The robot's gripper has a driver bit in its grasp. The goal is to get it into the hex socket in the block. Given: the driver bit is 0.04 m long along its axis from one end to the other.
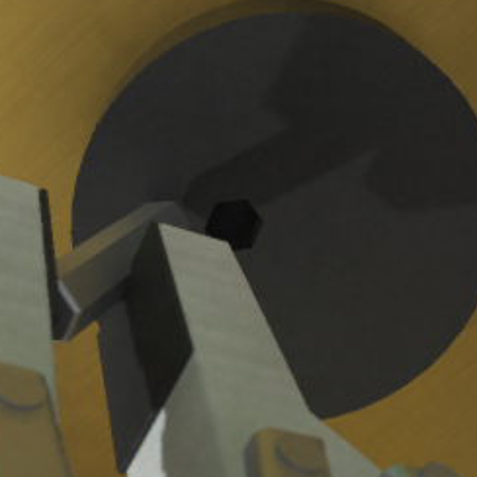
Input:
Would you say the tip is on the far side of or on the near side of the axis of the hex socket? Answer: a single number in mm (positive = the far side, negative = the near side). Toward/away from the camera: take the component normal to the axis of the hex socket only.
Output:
-2.0

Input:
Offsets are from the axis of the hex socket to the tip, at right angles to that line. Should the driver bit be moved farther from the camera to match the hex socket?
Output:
Yes

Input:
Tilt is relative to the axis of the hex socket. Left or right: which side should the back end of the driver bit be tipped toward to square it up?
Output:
Right

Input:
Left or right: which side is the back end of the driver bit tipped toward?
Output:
Left

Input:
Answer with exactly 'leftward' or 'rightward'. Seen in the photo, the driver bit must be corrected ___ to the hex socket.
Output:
rightward

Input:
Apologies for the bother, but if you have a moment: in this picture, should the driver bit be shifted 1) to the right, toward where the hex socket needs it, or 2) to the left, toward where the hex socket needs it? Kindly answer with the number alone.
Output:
1

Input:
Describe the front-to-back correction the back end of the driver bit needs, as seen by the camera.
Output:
Leaning away from the camera

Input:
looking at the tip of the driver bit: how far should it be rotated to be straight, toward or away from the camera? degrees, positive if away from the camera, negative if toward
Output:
-6°

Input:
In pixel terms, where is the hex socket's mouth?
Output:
[234, 225]

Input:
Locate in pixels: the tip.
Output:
[164, 225]

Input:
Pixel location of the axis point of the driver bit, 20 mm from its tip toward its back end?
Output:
[112, 263]

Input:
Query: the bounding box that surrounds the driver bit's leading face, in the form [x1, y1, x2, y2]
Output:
[142, 204, 187, 246]

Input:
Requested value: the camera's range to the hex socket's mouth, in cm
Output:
14.6 cm

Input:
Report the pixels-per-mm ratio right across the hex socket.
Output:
7.0

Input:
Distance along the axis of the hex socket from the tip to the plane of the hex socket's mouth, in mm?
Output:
5.6 mm

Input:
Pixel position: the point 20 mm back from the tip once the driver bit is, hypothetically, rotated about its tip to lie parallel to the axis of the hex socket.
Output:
[158, 282]

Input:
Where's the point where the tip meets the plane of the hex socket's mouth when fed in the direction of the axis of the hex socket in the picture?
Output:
[166, 212]

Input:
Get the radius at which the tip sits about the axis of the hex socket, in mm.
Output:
9.9 mm
